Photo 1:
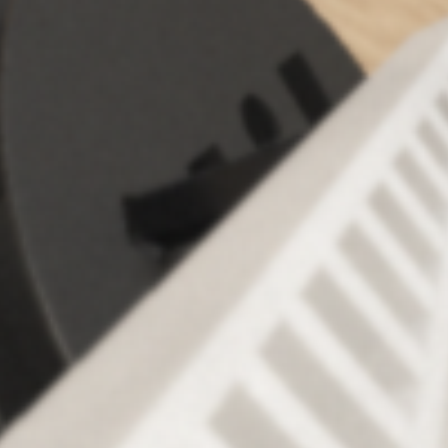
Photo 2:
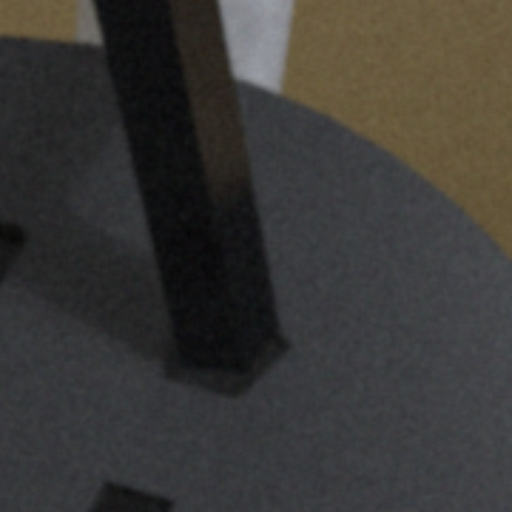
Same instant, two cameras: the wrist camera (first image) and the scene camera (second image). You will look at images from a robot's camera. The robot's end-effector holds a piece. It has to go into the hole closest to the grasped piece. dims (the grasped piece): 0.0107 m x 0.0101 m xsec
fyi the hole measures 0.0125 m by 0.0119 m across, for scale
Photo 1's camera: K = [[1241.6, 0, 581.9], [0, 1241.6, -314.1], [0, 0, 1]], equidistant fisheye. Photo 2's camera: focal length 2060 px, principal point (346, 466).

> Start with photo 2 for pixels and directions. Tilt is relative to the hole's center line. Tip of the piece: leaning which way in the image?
Right
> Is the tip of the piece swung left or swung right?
It's swung right.
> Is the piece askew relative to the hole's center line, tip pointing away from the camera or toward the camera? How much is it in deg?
Toward, 5 deg
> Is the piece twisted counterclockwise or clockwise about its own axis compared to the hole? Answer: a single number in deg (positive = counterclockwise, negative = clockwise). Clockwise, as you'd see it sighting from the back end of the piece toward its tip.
12
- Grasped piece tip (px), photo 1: (154, 219)
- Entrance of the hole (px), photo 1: (149, 226)
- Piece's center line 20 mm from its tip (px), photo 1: (252, 186)
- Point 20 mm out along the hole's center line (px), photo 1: (244, 182)
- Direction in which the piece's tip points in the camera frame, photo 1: [-0.88, 0.44, 0.16]
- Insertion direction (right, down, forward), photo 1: [-0.86, 0.50, 0.10]
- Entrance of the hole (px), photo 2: (220, 344)
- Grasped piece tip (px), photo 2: (224, 336)
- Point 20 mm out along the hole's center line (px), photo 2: (196, 209)
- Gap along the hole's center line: 1.6 mm
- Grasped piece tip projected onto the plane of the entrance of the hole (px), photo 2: (226, 346)
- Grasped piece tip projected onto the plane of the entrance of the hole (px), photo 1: (147, 223)
